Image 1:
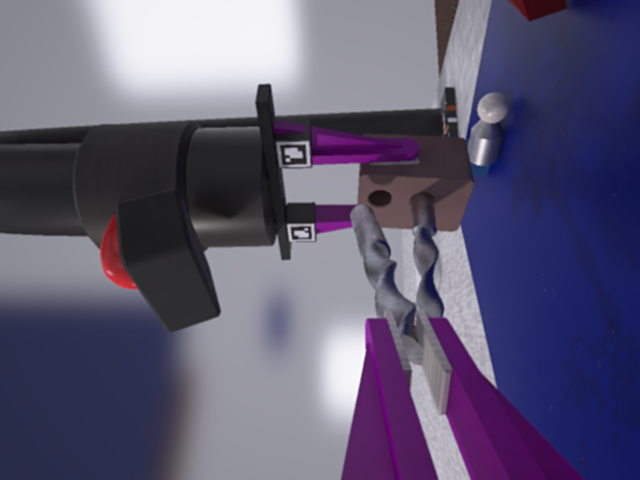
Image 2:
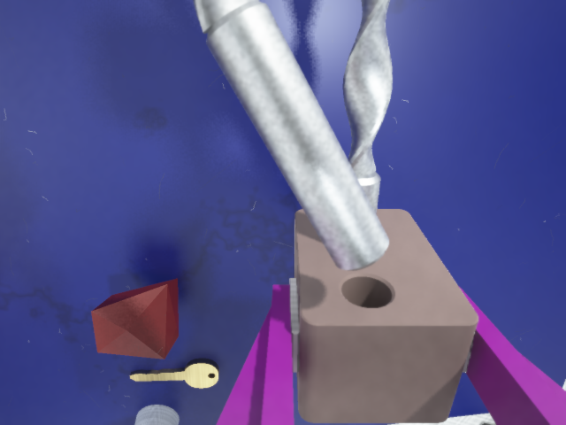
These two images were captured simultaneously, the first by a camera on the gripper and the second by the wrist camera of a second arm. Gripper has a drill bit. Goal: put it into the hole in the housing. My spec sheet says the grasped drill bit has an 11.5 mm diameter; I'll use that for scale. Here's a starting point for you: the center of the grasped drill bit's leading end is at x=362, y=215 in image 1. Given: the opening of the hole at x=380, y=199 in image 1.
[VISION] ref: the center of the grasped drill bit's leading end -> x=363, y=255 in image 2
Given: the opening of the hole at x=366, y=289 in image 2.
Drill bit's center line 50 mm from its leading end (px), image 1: x=376, y=256
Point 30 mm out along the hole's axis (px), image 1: x=379, y=245
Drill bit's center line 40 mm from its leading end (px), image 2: x=259, y=65
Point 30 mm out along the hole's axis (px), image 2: x=381, y=169
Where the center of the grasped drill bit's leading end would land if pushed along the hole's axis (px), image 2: x=356, y=315
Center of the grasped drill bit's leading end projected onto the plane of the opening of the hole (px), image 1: x=363, y=192

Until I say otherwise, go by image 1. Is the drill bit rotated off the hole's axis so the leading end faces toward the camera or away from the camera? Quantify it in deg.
Away, 30°

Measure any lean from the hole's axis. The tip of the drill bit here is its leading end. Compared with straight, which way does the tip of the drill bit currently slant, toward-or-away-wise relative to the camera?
Away from the camera

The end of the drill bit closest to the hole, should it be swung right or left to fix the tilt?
It should be swung right.

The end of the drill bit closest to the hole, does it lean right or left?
It leans left.

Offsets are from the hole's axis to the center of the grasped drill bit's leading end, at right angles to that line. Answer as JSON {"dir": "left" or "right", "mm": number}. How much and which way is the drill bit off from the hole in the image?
{"dir": "left", "mm": 8.7}

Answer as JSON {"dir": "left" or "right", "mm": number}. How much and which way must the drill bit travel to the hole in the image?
{"dir": "right", "mm": 8.7}

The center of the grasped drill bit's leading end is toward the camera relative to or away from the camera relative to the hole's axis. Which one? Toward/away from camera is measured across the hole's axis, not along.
Toward

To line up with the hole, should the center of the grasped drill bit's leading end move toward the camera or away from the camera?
Away
